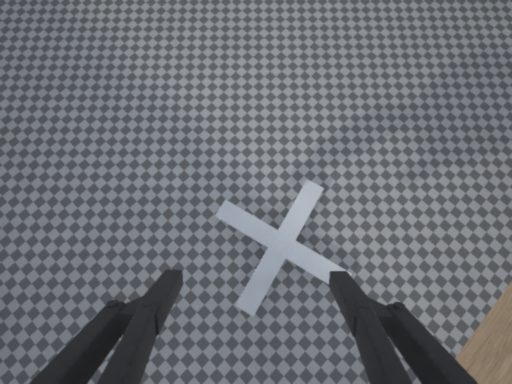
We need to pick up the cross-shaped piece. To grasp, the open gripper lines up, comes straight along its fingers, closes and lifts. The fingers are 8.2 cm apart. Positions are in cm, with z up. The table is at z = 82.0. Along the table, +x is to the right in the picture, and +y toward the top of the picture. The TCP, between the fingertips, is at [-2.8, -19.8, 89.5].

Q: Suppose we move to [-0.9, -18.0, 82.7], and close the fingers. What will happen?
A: It's held firmly, and lifts cleanly.

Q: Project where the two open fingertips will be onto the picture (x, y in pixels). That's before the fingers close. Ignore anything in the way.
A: [229, 249] and [329, 250]

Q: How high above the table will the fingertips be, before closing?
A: 0.7 cm
